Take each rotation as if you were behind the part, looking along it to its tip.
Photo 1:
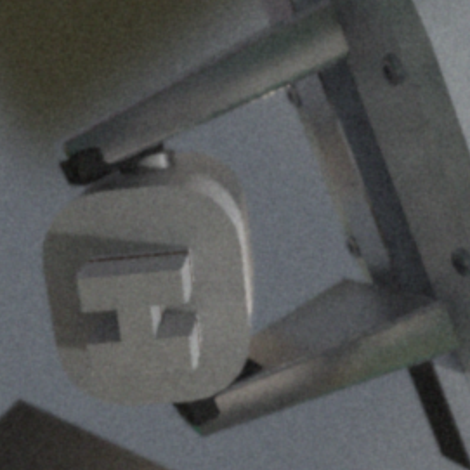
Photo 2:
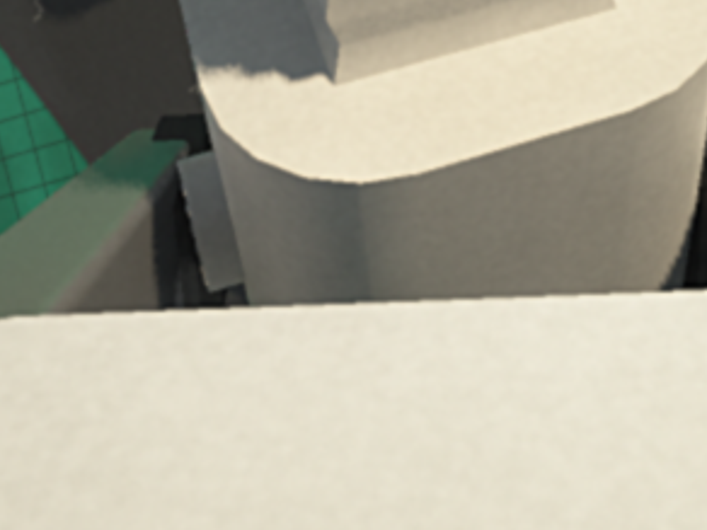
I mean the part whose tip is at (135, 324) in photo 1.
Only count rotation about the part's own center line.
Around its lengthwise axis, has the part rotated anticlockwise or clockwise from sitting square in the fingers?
Anticlockwise
